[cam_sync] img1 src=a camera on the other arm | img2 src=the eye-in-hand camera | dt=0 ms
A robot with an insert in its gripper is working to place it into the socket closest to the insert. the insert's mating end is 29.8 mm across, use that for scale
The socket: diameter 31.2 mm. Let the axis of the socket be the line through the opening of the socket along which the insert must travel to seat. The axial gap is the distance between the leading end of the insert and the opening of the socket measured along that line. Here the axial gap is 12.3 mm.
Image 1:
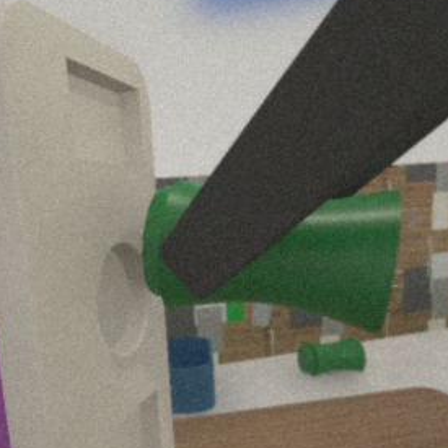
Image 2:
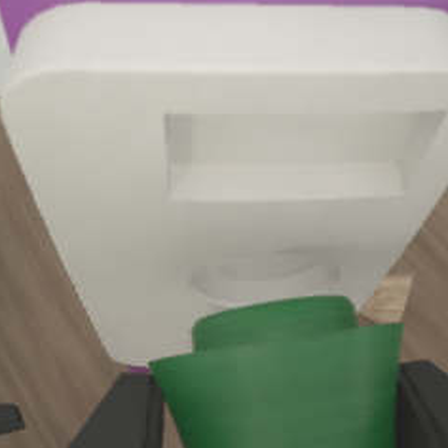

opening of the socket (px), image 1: x=126, y=299
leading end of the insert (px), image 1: x=159, y=241
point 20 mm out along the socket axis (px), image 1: x=190, y=299
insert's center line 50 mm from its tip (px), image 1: x=355, y=257
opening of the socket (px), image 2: x=264, y=284
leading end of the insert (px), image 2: x=272, y=314
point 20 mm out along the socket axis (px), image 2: x=268, y=372
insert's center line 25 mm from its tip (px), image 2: x=291, y=445
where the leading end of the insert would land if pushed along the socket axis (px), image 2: x=268, y=255
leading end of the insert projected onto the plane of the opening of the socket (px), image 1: x=119, y=243
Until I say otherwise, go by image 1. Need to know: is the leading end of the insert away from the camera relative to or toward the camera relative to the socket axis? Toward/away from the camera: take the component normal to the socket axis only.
toward
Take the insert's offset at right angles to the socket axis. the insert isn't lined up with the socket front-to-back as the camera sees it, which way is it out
forward, toward the camera
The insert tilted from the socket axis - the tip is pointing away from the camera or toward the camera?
toward
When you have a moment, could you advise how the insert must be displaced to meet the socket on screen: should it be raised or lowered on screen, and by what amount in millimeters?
Lowered, 16.0 mm
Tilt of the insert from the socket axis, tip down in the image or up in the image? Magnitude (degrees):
up, 6.9 deg
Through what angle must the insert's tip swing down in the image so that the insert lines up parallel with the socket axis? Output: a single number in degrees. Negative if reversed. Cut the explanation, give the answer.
6.9
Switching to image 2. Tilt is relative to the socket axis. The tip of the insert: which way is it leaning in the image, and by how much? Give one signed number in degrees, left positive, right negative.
5.3°
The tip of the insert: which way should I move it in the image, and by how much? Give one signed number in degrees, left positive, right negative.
-5.3°
